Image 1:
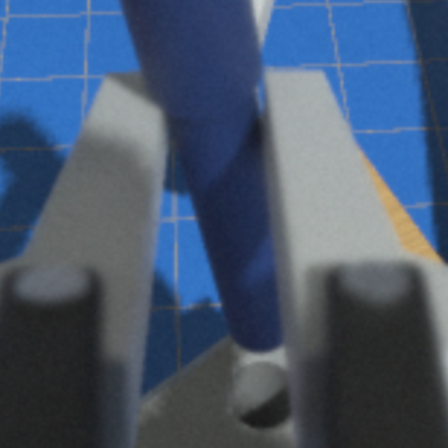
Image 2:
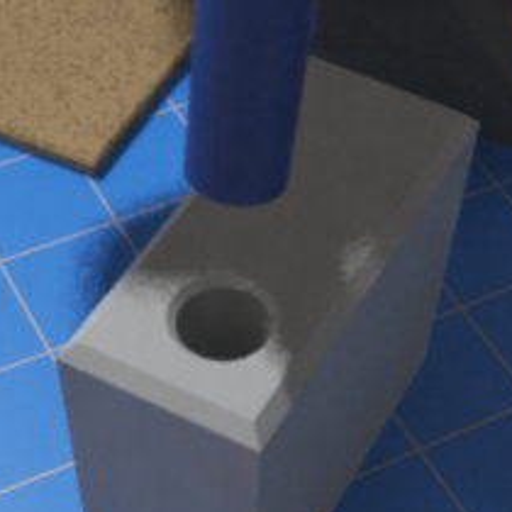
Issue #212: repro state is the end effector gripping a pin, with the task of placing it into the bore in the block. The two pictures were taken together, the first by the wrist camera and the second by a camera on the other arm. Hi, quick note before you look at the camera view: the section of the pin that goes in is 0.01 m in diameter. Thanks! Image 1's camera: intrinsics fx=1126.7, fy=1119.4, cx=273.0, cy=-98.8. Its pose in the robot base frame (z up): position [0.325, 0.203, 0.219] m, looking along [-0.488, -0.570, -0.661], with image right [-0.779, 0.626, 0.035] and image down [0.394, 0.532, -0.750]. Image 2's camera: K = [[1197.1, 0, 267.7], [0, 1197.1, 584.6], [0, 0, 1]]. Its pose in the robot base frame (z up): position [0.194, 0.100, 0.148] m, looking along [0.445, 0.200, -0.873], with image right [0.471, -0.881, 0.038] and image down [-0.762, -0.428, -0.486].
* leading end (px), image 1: (261, 319)
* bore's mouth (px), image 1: (262, 391)
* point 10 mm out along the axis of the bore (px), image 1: (264, 360)
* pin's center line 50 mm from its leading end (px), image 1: (216, 126)
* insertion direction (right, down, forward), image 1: [-0.03, 0.75, 0.66]
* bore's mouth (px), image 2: (223, 317)
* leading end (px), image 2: (235, 173)
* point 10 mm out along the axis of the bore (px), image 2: (224, 250)
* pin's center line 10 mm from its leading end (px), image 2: (247, 74)
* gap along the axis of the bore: 20 mm
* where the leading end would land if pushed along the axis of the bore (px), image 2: (233, 321)
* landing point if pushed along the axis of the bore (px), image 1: (258, 385)

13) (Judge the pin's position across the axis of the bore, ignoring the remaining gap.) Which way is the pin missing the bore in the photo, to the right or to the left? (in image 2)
It's missing it to the right.

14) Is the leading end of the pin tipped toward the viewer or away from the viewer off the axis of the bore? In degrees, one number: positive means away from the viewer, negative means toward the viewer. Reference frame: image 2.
-7

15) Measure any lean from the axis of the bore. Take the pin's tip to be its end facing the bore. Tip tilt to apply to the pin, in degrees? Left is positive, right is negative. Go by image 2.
-5°

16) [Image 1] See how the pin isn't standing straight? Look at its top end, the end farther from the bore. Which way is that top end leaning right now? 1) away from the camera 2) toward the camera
2
